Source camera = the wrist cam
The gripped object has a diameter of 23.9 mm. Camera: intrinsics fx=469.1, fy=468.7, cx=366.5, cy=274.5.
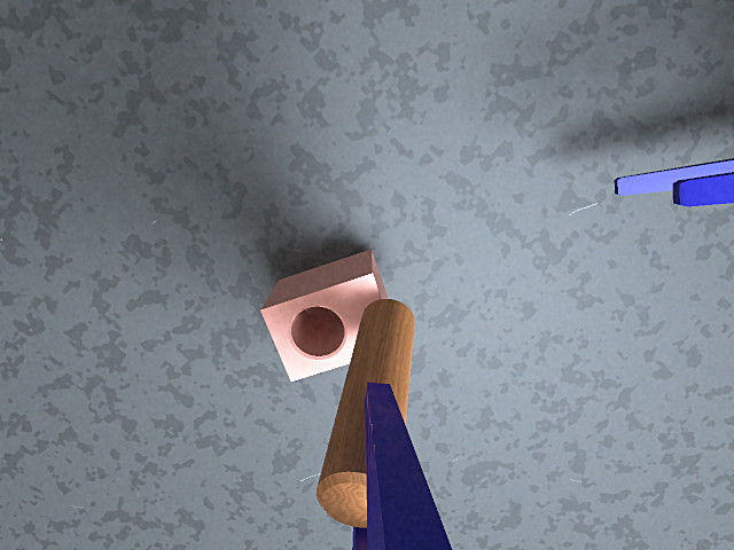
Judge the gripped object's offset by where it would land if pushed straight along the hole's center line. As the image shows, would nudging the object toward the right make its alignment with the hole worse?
Yes
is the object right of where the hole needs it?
yes
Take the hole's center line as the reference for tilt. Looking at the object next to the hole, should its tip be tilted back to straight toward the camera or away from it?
Its tip should be tilted back away from the camera.
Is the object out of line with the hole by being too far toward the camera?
Yes
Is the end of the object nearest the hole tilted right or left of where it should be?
right
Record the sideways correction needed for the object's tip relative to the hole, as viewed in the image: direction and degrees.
Left, 7°
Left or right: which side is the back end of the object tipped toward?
Left
